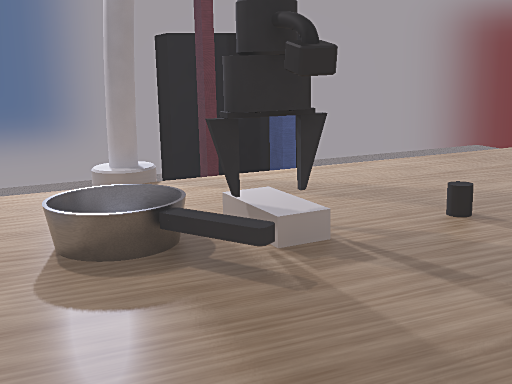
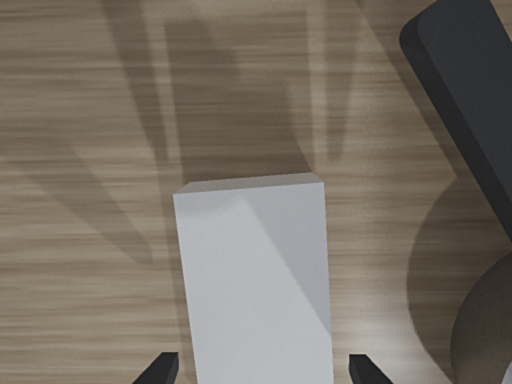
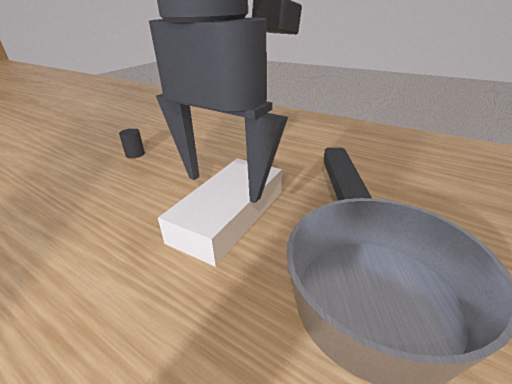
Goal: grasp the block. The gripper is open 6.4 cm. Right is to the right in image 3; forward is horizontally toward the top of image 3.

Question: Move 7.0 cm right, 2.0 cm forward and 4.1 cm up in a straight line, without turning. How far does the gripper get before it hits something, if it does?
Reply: All the way
